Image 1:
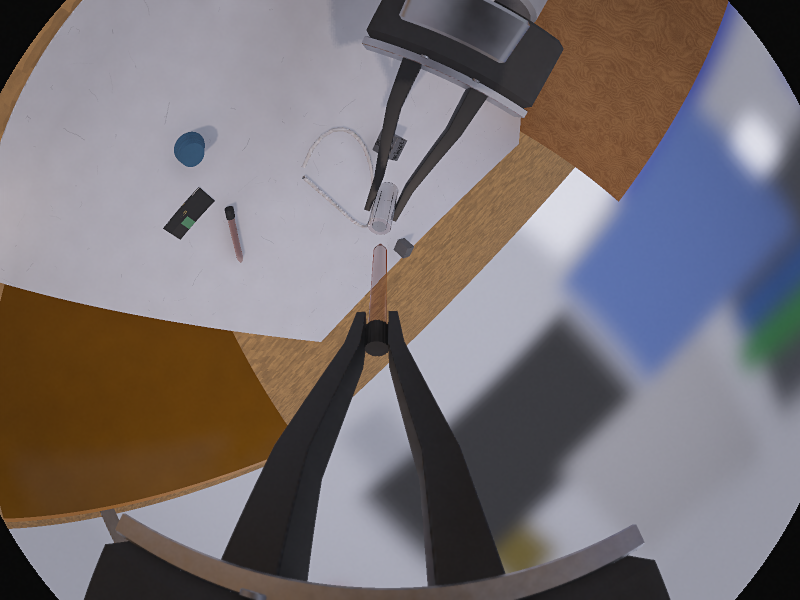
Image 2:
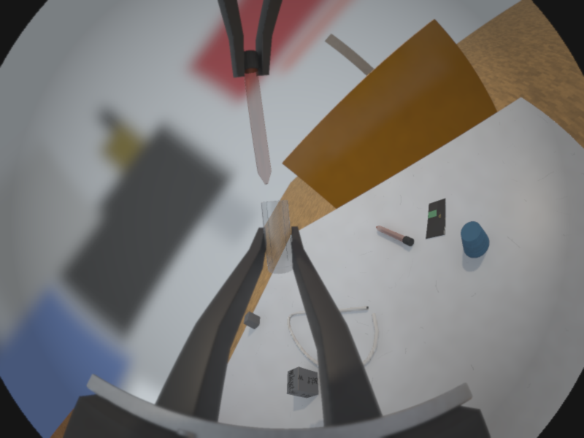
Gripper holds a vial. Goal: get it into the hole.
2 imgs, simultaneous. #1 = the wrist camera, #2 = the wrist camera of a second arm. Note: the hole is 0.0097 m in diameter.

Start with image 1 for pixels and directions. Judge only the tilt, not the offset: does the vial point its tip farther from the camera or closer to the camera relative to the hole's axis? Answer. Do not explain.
farther
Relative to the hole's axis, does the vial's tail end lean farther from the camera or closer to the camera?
closer
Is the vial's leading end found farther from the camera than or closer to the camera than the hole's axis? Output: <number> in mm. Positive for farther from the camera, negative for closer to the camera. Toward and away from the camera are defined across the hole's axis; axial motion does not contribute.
5
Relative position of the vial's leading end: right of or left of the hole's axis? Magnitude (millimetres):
right, 4 mm
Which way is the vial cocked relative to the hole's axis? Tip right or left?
left
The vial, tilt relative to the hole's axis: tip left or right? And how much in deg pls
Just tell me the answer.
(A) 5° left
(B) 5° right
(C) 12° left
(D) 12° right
A
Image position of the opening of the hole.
(379,226)
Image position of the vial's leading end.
(380,244)
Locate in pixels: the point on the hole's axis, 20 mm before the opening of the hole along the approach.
(374,248)
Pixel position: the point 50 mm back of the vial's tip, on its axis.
(378,295)
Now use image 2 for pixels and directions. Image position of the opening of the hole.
(274,201)
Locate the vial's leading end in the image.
(266,183)
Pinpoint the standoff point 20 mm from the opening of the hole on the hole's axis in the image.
(271,167)
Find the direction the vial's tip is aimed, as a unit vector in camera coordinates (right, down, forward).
[0.12, 0.91, 0.39]
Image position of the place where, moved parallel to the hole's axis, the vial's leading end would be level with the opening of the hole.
(268,201)
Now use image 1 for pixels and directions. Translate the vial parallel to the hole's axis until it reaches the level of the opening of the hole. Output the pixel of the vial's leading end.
(383,233)
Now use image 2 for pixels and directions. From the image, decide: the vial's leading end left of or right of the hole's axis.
left
